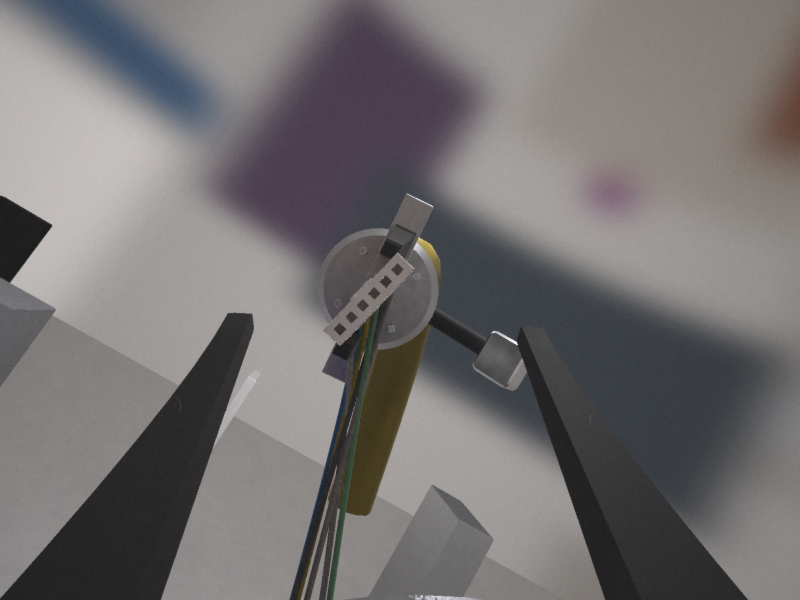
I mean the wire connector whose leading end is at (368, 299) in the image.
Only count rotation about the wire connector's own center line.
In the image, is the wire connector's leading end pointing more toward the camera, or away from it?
Toward

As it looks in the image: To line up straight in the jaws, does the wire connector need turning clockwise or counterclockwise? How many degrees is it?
18° counterclockwise

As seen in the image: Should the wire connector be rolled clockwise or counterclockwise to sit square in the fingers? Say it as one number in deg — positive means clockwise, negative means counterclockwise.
-18

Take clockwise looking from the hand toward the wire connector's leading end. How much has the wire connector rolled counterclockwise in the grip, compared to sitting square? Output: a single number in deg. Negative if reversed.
18
